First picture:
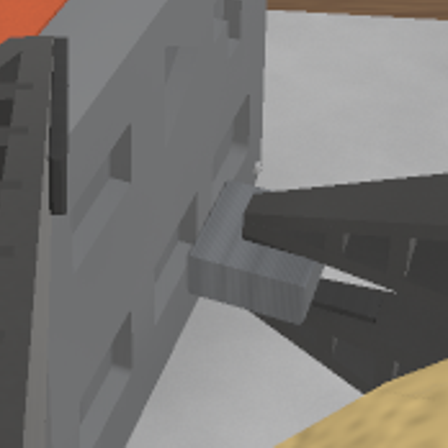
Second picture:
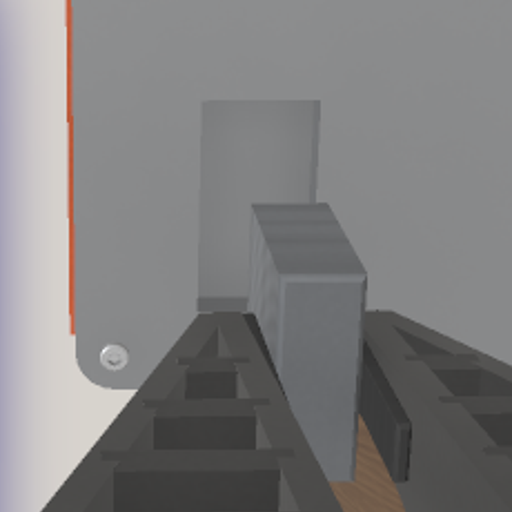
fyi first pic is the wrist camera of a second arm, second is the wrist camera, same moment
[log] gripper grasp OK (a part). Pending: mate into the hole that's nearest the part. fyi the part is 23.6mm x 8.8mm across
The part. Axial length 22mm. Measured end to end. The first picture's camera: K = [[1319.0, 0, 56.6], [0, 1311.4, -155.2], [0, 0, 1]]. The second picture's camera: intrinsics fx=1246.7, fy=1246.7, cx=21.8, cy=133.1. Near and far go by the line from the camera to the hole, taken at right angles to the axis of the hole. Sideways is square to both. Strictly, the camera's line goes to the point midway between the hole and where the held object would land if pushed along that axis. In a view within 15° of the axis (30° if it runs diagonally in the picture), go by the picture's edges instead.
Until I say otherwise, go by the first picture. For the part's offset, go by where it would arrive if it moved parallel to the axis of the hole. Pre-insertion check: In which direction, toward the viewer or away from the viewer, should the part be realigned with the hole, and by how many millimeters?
Away from the viewer, 2 mm
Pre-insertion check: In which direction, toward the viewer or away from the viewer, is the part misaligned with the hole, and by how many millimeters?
Toward the viewer, 2 mm
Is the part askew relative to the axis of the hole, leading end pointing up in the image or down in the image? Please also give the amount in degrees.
0°
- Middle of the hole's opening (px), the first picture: (102, 195)
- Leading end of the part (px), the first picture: (206, 233)
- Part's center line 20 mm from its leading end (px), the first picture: (309, 261)
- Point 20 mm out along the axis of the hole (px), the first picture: (198, 221)
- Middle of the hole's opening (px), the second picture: (257, 208)
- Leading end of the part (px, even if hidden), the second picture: (284, 294)
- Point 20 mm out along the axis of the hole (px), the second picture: (280, 266)
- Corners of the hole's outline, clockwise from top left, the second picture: (201, 100), (321, 99), (310, 311), (197, 311)
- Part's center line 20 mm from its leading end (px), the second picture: (315, 374)
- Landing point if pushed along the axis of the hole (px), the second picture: (258, 227)
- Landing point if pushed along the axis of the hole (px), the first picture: (97, 205)
